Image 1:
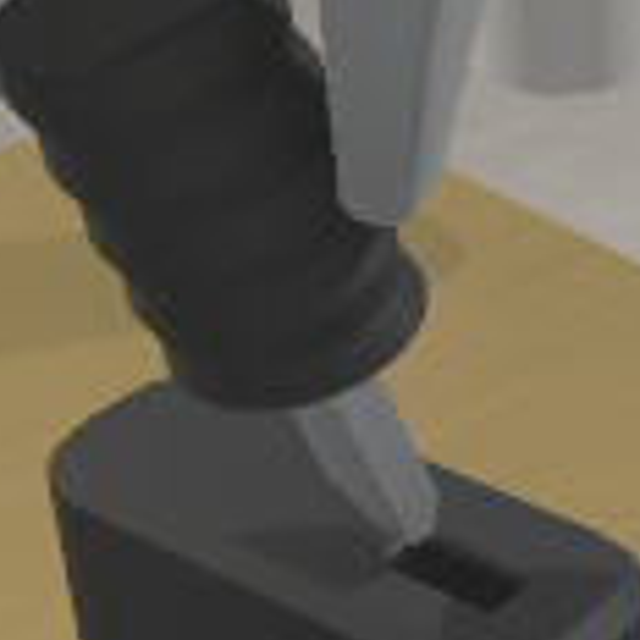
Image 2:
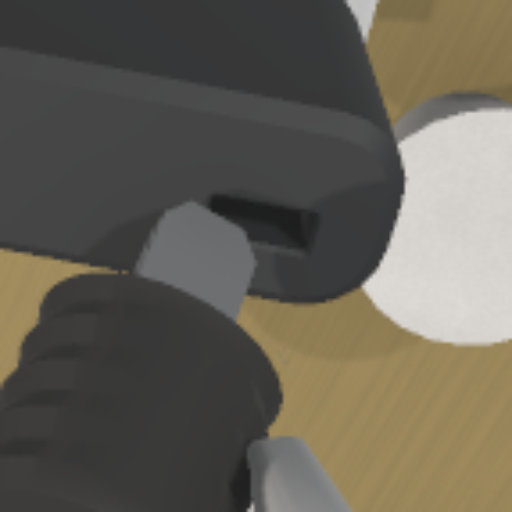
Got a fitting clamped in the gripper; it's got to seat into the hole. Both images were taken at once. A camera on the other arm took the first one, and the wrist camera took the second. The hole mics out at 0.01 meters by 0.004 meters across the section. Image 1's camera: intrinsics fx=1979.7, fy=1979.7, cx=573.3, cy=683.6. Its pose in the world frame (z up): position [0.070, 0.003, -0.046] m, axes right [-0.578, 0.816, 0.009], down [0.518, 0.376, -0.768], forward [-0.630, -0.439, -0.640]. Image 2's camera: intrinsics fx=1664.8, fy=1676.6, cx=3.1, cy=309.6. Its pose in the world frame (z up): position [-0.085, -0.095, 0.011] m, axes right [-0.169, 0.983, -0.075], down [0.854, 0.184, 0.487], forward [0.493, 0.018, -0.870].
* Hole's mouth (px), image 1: (451, 570)
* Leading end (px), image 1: (403, 524)
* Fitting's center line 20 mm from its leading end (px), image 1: (286, 306)
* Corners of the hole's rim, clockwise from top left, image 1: (380, 559), (414, 533), (524, 581), (490, 608)
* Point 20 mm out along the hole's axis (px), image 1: (442, 324)
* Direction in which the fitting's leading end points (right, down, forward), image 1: [0.33, 0.66, 0.68]
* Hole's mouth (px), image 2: (259, 225)
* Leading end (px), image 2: (213, 222)
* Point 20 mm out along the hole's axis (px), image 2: (273, 331)
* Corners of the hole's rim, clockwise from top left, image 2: (212, 197), (316, 216), (305, 253), (202, 234)
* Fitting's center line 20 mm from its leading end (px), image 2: (156, 367)
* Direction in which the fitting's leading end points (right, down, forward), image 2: [0.33, -0.65, 0.68]
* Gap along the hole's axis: 1.9 mm
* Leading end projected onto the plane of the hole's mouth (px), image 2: (212, 213)
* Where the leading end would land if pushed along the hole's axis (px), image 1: (404, 545)
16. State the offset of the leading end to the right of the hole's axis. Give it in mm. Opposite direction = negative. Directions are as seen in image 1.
-3.3
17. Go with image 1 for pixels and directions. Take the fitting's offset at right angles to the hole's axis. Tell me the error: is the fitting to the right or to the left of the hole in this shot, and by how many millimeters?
To the left, 3.3 millimeters
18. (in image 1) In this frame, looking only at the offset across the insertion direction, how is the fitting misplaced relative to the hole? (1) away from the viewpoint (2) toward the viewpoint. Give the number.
1
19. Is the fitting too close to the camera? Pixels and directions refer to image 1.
No.
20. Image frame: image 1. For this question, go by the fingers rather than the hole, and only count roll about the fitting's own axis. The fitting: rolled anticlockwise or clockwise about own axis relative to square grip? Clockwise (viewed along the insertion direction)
Clockwise
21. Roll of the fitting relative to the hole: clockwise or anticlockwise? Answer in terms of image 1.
Clockwise
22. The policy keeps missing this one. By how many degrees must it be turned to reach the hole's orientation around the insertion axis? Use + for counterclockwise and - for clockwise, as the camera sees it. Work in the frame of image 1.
16°
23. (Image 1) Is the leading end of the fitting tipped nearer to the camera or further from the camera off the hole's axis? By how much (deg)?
Further, 4 degrees
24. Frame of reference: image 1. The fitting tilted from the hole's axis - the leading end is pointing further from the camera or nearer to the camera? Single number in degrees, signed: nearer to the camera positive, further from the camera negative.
-4
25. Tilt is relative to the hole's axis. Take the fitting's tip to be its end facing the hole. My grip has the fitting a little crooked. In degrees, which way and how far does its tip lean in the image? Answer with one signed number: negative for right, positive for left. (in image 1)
-20°
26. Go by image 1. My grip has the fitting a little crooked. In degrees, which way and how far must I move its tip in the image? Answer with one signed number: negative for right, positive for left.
20°
